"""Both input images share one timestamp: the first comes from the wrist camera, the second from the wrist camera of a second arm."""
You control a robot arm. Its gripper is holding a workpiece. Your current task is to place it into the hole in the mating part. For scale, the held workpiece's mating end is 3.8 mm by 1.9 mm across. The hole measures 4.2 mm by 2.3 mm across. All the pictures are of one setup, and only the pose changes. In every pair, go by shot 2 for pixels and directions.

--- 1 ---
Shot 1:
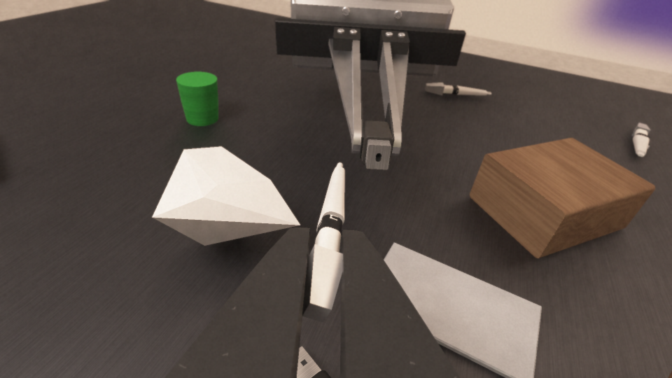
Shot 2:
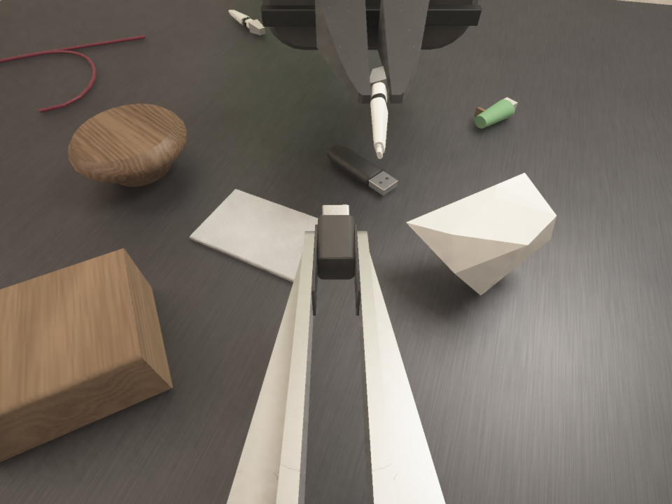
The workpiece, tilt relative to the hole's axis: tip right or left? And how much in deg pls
Left, 4°
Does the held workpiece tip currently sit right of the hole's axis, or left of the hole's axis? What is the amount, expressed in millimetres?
Right, 18 mm
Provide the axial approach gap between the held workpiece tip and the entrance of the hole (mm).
24 mm

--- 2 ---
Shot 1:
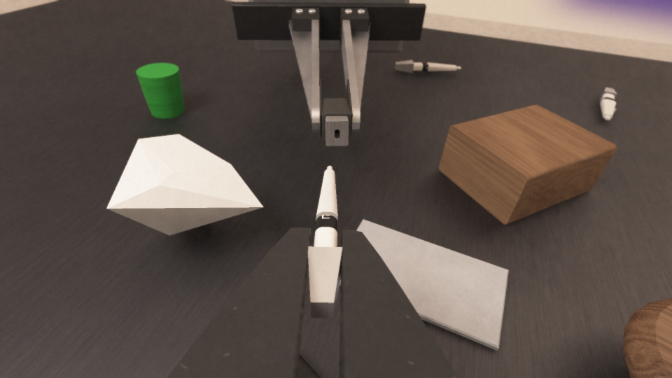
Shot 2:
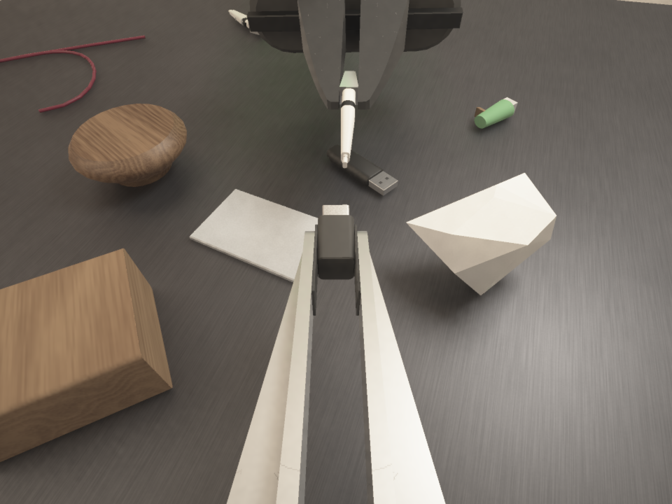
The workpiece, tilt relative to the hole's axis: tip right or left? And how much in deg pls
Left, 4°
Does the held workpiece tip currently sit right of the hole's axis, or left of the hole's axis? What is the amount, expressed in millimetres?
Right, 4 mm
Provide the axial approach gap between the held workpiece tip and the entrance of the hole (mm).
28 mm

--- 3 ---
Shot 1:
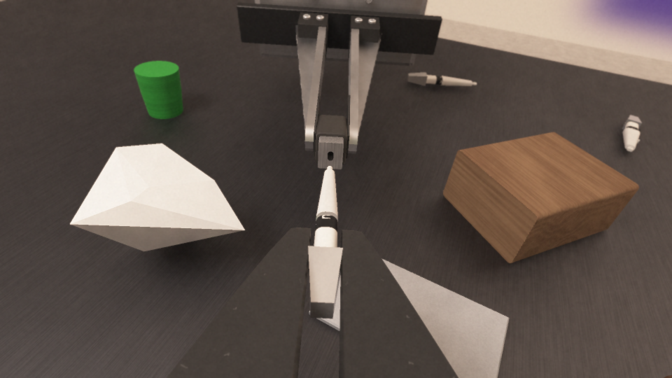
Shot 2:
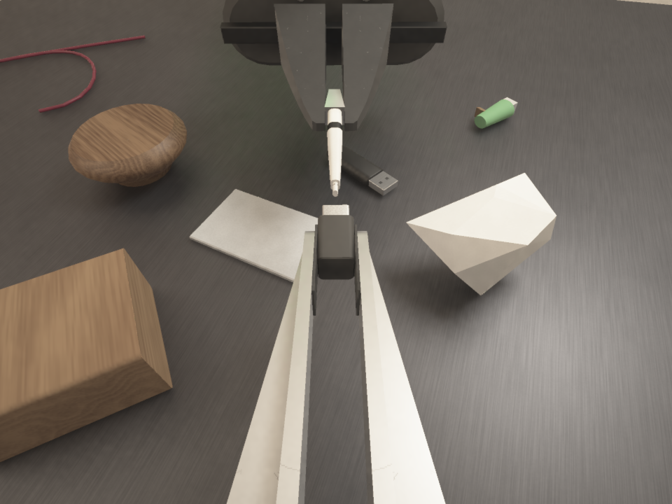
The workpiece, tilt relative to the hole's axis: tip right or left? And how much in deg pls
0°
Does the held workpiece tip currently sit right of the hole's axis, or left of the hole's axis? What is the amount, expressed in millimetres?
0 mm
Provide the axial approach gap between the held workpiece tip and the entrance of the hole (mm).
11 mm

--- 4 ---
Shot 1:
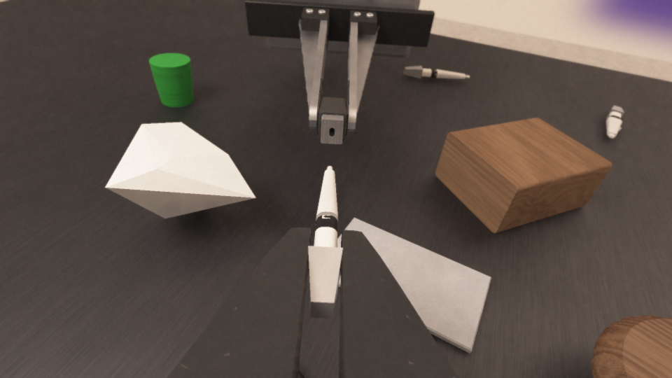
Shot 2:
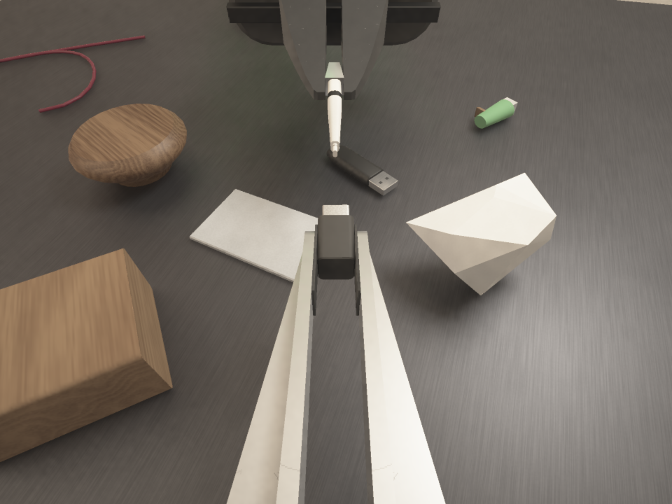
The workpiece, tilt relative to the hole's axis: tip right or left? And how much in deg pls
0°
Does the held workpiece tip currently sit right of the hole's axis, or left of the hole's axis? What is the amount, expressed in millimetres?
0 mm
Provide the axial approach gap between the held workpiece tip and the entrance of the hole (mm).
33 mm
